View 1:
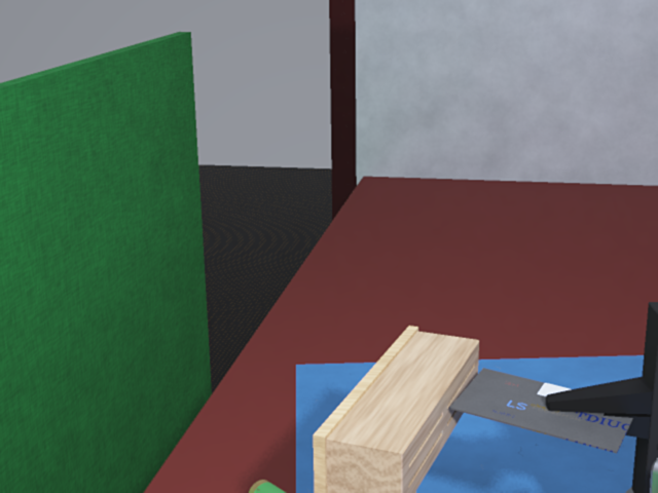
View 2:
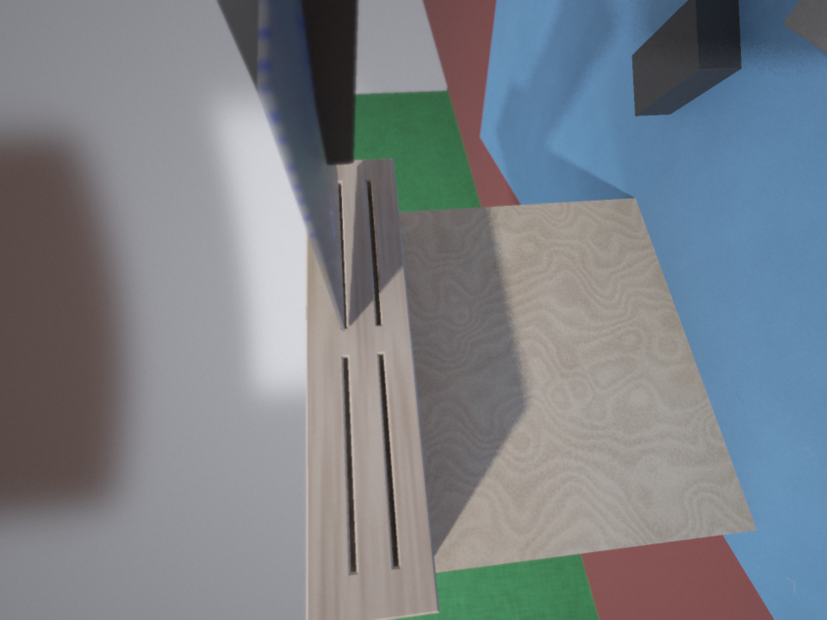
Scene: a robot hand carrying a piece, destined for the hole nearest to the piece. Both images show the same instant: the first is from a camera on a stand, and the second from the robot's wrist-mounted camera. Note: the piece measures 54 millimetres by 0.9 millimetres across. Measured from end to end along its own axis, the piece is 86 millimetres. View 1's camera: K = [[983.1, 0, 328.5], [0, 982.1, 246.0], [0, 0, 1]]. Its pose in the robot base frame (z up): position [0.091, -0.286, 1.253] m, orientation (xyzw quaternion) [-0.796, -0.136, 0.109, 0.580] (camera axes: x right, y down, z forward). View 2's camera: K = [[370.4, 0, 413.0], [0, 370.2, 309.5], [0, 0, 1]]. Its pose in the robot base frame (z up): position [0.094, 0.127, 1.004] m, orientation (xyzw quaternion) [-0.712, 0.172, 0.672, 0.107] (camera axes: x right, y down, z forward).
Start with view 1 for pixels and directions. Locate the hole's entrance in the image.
(461, 384)
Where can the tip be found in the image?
(466, 387)
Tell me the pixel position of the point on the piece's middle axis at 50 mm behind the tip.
(558, 410)
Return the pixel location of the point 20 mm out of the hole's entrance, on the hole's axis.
(497, 390)
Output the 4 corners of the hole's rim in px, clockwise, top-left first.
(474, 364), (474, 367), (448, 407), (448, 404)
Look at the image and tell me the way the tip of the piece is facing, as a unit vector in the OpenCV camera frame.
[-0.89, -0.18, 0.42]
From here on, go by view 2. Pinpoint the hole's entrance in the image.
(341, 249)
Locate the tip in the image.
(339, 249)
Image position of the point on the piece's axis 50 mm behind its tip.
(318, 135)
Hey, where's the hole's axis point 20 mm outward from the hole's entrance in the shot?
(331, 213)
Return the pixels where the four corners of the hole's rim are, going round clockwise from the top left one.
(336, 183), (341, 183), (346, 324), (341, 325)
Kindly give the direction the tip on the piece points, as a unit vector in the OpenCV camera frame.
[-0.11, 0.28, 0.96]
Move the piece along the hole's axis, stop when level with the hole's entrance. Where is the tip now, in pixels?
(341, 254)
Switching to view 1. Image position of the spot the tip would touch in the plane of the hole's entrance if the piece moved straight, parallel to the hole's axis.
(460, 386)
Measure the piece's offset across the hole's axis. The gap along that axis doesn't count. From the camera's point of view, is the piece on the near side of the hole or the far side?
The near side.
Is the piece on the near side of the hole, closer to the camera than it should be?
Yes
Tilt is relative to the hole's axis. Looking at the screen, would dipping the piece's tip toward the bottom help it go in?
Yes
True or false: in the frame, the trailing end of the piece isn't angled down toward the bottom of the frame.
False
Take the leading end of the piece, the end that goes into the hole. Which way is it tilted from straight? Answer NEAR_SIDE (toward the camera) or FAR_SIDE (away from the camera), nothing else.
FAR_SIDE
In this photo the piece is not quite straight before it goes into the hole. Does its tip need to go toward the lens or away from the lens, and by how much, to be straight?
Toward the lens, 3°
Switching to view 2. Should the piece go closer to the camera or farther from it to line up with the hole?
Farther
